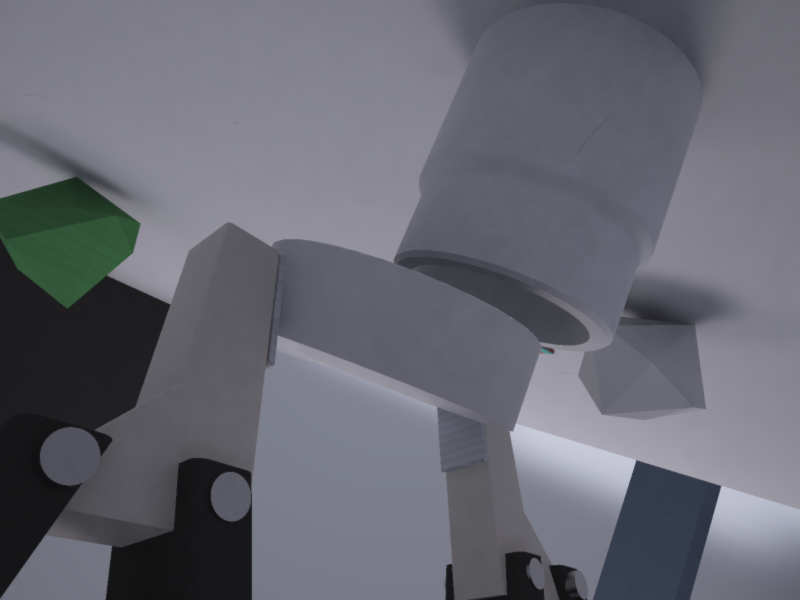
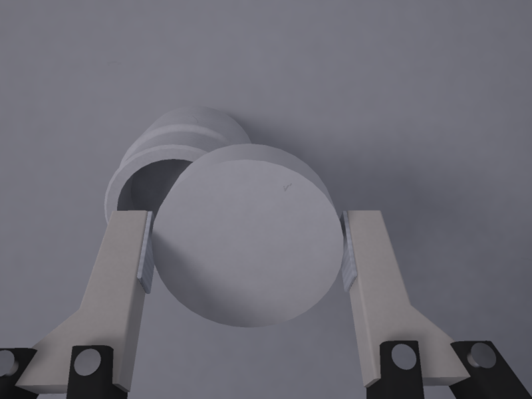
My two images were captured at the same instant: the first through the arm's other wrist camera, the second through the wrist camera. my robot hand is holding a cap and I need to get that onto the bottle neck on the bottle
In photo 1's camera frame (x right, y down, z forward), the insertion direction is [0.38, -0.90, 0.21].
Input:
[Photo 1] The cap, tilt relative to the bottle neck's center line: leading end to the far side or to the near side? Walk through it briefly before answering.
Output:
Leading end at [404, 300]
10 mm back along its center line: [382, 359]
If it were straight, that would be at [380, 358]
The difference has a component of 0.3 px to the far side
At about 0.84 px/mm, that's 0.3 / 0.84 = 0.4 mm
Its tail end leans asin(0.4 / 10) = 2° that way, so its leading end points to the near side
Final answer: Near side
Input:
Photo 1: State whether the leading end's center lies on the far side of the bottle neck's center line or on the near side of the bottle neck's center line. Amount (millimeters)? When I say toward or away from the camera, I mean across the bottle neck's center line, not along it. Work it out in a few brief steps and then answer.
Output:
Photo 1: leading end at [404, 300], bottle neck at [496, 307]
Photo 2: leading end at [249, 225], bottle neck at [178, 216]
Let g be the gap along the axis, d the offset away from photo 1's camera, and s the offset to the right in photo 1
s ≈ -14.9 mm
In photo 1 it looks 4.1 mm out along the axis: 0.97 g + 0.25 d + 0.02 s = 4.1
In photo 2 it looks 18.2 mm across the axis (right is positive): -0.92 d - 0.38 s = 18.2
Solving: g = 8.0 mm, d = -13.6 mm
Final answer: 13.6 mm to the near side
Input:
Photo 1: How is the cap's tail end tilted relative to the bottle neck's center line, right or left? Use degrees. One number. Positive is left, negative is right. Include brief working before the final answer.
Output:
Leading end at [404, 300]
10 mm back along its center line: [382, 359]
If it were straight, that would be at [380, 358]
The difference has a component of 1.6 px right
At about 6.36 px/mm, that's 1.6 / 6.36 = 0.3 mm
Its tail end leans asin(0.3 / 10) = 2° that way, so its leading end points left
Final answer: -2
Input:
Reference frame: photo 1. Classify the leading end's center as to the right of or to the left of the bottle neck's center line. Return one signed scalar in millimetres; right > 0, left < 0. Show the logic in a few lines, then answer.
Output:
Leading end at [404, 300], bottle neck at [496, 307]
Gap along the axis ≈ 8.1 mm
Pushed straight on, it lands at [423, 256]
Its miss has a component of 86.6 px left
Scale that way ≈ 5.81 px/mm
Offset = 86.6 / 5.81 = 14.9 mm
Final answer: -14.9
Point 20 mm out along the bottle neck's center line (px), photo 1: [457, 410]
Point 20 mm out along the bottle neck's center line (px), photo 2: [164, 253]
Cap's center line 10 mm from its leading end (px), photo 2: [248, 244]
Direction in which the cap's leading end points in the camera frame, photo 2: [0.00, -0.39, 0.92]
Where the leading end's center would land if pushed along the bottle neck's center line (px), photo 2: [249, 212]
